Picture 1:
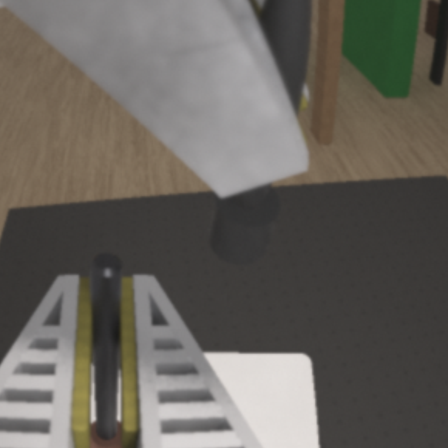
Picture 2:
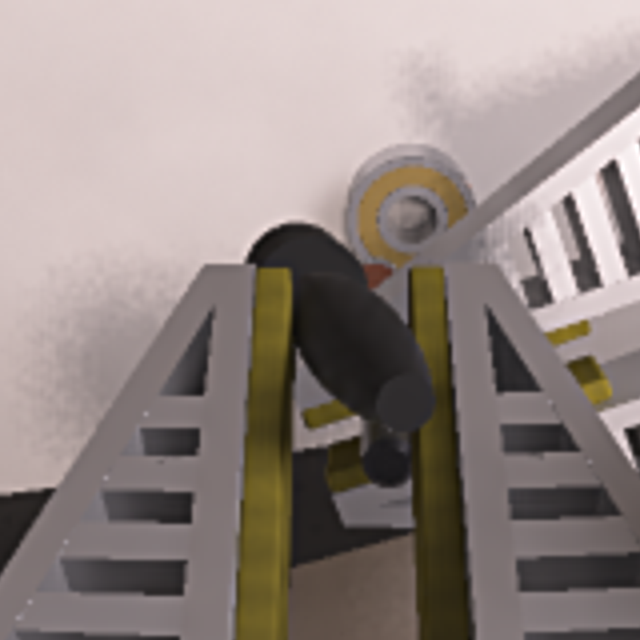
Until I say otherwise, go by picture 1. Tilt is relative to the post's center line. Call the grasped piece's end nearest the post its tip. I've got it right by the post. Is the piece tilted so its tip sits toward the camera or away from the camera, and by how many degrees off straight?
Tip away from the camera, 11°

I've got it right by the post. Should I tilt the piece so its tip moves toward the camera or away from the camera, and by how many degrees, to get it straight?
Tip toward the camera, 11°

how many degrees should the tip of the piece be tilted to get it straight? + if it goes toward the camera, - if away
+11°

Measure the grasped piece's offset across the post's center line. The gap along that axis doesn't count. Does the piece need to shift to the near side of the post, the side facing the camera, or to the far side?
near

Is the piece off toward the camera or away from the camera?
away from the camera

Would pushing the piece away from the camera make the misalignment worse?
Yes

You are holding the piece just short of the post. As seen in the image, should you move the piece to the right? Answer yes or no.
No
